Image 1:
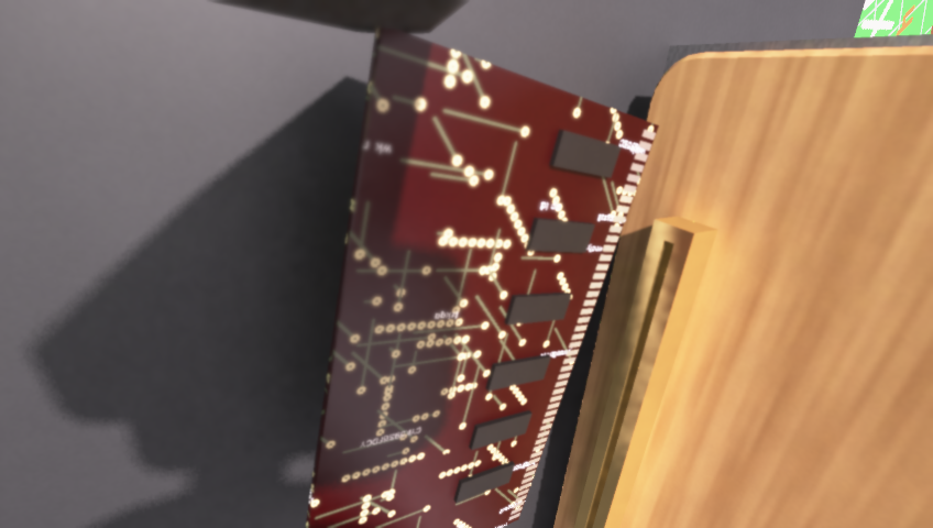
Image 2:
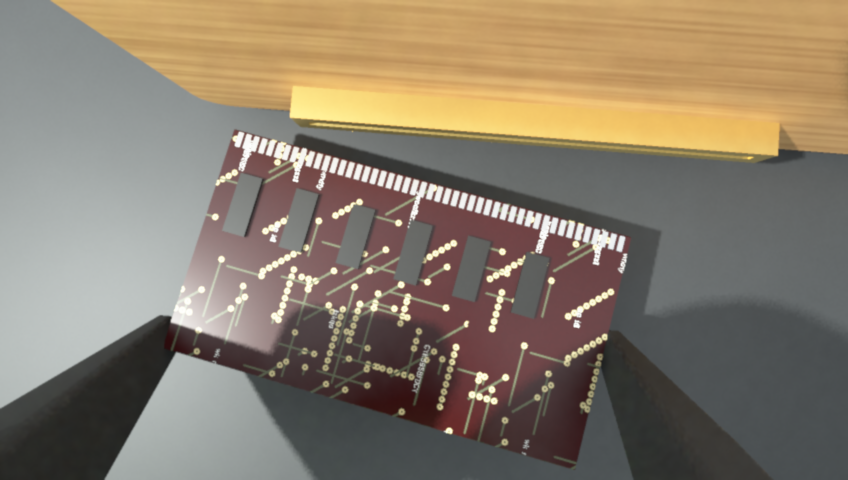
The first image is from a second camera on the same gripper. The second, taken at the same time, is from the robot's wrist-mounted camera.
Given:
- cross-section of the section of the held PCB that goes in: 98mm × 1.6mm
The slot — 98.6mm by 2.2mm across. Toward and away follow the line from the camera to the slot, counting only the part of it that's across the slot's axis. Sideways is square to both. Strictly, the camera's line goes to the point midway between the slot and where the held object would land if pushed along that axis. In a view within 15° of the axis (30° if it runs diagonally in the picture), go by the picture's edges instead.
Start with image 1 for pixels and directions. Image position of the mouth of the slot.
(614, 435)

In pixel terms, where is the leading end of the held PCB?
(574, 353)

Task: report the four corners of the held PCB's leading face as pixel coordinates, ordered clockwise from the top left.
(647, 138), (654, 139), (521, 511), (517, 506)

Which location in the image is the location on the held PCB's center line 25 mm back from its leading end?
(485, 369)

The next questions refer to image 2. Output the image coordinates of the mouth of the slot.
(526, 140)

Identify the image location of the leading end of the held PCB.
(429, 182)

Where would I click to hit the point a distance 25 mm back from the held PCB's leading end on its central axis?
(400, 283)

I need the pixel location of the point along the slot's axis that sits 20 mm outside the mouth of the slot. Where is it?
(519, 229)

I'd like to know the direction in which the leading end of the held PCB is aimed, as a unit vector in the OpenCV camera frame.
[0.27, -0.96, 0.10]

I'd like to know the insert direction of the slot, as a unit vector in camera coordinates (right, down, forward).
[0.09, -1.00, 0.04]

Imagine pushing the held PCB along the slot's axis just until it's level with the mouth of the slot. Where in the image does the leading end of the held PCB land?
(432, 141)

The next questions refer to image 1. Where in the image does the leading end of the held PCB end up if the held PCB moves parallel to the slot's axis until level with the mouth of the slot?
(607, 343)

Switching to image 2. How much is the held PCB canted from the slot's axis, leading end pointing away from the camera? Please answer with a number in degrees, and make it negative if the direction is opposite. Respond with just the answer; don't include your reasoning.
4.3

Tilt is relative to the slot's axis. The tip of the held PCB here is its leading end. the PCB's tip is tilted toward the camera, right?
no

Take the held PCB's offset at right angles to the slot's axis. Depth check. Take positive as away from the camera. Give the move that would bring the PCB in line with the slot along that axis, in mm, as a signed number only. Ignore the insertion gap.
-7.0

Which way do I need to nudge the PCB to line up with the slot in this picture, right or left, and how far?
Right, 21.6 mm

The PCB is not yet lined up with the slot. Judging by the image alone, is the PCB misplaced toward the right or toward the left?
Toward the left

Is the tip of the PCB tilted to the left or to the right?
The tip is tilted to the right.
